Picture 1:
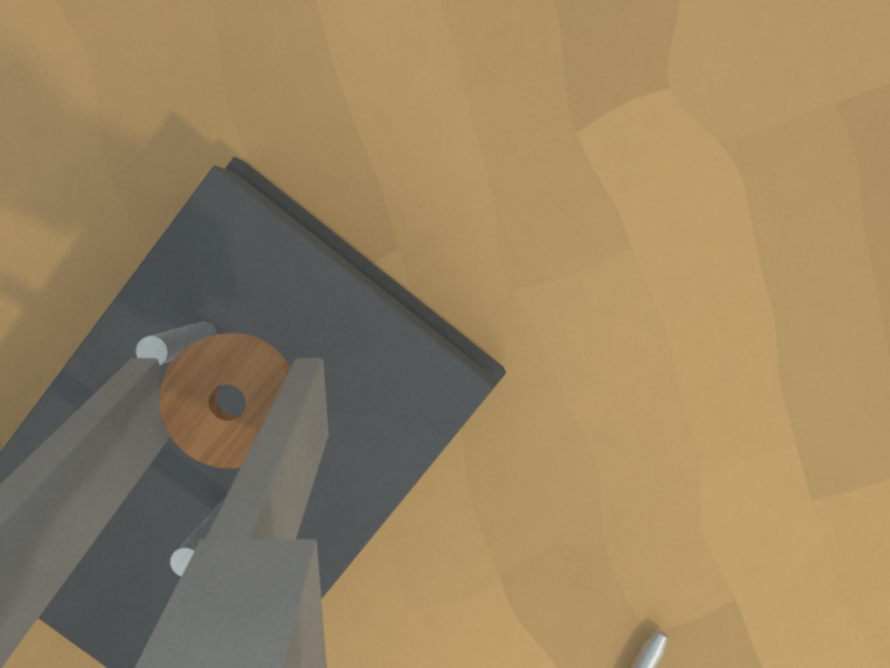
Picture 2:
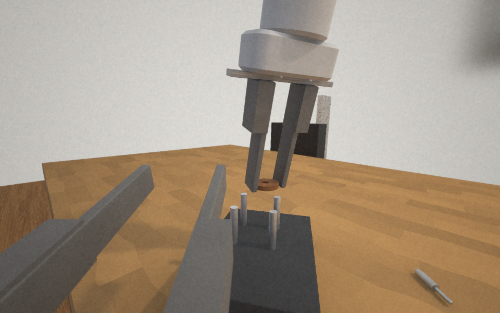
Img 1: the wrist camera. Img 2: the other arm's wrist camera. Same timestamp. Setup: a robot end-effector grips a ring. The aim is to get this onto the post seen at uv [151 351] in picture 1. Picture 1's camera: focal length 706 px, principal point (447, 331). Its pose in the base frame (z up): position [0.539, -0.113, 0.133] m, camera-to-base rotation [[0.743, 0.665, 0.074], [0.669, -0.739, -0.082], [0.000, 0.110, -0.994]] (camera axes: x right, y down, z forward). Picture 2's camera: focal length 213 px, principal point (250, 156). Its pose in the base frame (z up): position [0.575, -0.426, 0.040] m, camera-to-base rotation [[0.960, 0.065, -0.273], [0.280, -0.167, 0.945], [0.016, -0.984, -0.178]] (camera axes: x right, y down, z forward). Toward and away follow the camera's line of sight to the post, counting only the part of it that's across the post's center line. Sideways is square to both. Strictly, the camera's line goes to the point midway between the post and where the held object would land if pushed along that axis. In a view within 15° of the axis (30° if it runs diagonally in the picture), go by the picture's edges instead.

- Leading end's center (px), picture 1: (234, 397)
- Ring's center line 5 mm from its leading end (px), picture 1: (228, 401)
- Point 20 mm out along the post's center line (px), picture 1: (116, 363)
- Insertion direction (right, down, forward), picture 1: [0.00, -0.11, 0.99]
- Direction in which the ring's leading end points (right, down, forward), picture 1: [0.00, -0.11, 0.99]
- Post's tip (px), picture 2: (243, 193)
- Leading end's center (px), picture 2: (265, 186)
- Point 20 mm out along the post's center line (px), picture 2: (244, 178)
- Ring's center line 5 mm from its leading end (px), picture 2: (265, 182)
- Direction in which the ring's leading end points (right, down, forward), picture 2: [-0.02, 0.98, 0.18]
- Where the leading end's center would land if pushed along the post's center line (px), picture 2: (265, 193)
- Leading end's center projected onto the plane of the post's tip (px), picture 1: (244, 390)
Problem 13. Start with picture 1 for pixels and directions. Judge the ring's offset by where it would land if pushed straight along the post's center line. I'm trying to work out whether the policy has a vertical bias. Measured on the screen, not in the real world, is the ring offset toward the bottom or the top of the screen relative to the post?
Bottom
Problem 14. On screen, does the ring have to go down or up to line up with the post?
Up
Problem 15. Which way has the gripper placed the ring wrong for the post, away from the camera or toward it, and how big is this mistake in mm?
Toward the camera, 17.5 mm.
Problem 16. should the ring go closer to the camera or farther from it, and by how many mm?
farther from the camera, 17.5 mm
